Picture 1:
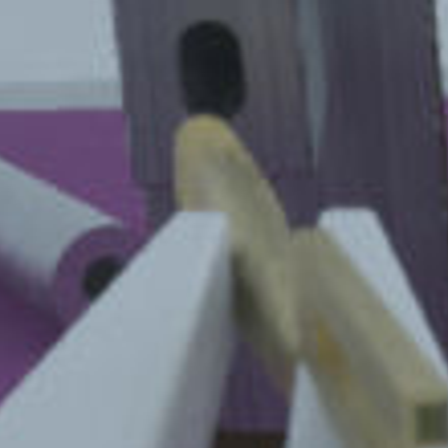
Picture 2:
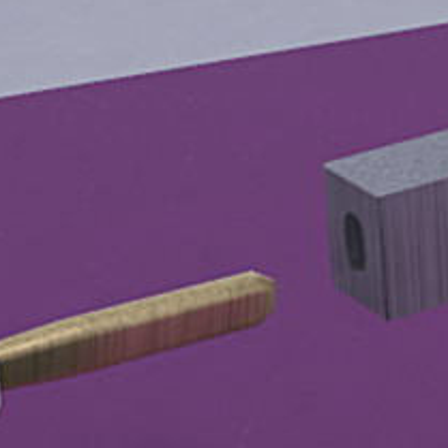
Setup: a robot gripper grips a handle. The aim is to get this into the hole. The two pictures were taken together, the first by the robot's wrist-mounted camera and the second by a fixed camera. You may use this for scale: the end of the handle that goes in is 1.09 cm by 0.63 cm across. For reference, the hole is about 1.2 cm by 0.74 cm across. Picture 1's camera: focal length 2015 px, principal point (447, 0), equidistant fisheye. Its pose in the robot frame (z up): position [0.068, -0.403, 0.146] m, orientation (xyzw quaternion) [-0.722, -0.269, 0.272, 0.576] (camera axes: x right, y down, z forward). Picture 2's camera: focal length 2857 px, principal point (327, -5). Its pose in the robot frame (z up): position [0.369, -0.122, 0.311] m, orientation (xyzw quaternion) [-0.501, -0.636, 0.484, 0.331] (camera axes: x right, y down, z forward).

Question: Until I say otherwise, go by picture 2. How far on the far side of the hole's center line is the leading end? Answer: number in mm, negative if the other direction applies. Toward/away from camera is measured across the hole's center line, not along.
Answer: 2.2
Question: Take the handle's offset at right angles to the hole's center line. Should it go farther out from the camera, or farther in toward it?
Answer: Farther in toward the camera, 2.2 mm.
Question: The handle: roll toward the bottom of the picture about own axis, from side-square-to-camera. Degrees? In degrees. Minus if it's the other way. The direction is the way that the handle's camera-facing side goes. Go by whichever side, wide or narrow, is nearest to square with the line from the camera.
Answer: 29.9
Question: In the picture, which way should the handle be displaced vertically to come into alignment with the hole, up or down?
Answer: Up
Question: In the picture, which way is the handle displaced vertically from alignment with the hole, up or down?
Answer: Down
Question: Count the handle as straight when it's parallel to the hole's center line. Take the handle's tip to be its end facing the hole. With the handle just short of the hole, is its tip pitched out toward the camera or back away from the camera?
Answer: Back away from the camera
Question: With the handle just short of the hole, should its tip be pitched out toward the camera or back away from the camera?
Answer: Out toward the camera
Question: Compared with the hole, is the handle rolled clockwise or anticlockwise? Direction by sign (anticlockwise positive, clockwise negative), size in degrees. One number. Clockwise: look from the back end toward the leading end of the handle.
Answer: -4.0
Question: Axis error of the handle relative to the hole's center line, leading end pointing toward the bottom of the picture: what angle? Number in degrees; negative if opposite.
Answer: 1.3
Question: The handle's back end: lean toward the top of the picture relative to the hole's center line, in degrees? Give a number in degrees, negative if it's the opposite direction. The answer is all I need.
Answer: 1.3
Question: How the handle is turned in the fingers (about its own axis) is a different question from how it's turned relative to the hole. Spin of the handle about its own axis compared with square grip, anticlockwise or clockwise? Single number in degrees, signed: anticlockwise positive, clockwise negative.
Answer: 0.7
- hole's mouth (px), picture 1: (211, 72)
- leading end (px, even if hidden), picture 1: (202, 163)
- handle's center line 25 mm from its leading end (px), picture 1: (222, 201)
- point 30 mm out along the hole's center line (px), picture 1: (183, 140)
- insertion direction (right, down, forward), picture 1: [-0.03, -0.19, 0.98]
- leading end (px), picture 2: (270, 294)
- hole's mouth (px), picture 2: (354, 242)
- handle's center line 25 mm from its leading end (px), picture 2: (162, 323)
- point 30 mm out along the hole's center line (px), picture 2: (214, 283)
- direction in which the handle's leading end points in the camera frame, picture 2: [0.76, -0.14, 0.63]
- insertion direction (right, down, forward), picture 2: [0.86, -0.21, 0.46]
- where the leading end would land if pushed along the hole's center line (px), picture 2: (357, 269)
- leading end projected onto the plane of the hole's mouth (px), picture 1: (218, 118)
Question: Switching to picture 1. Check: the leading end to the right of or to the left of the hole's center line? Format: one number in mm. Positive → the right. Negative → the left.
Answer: 0.7
